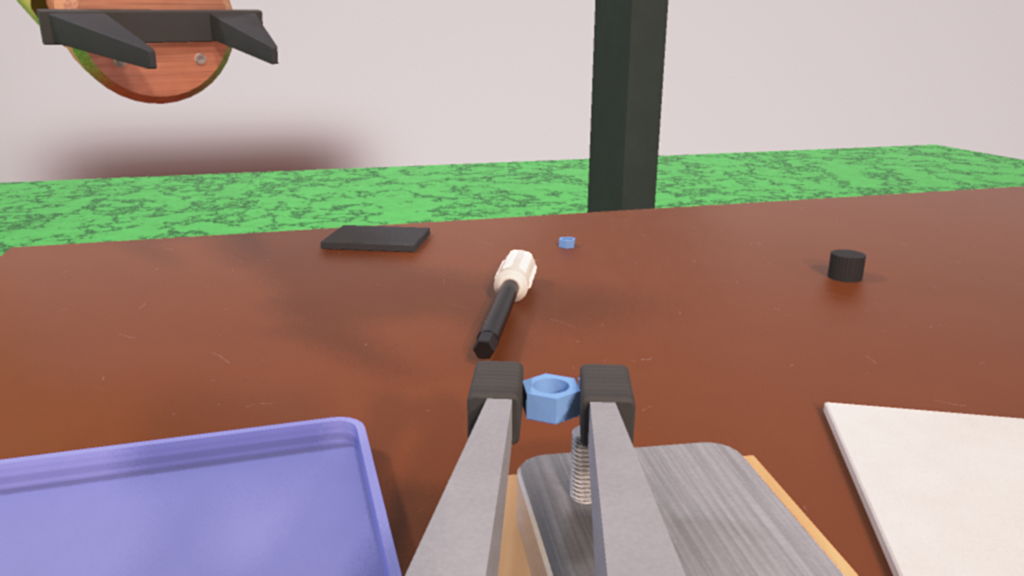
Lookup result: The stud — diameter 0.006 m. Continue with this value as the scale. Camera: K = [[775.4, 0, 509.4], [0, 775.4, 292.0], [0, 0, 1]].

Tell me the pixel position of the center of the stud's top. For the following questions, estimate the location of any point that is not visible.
(587, 431)

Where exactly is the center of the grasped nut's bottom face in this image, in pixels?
(550, 411)

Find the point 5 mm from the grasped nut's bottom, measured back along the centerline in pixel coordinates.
(551, 386)

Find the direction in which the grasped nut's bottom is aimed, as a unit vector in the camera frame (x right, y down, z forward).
[0.00, 0.95, 0.30]

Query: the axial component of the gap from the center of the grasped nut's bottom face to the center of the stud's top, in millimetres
7.0 mm

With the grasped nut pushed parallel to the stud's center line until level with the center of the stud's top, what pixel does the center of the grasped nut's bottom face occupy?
(549, 445)

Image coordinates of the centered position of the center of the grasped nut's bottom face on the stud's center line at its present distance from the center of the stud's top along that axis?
(588, 398)

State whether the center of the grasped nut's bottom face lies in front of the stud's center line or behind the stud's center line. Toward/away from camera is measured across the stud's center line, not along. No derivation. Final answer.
in front

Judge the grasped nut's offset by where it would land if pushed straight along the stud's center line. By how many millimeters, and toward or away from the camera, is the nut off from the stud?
5.9 mm toward the camera.

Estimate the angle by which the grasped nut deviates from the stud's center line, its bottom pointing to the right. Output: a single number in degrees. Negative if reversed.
0.3

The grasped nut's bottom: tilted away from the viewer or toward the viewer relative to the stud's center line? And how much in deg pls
toward, 1.3°

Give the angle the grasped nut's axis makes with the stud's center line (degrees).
1.4°
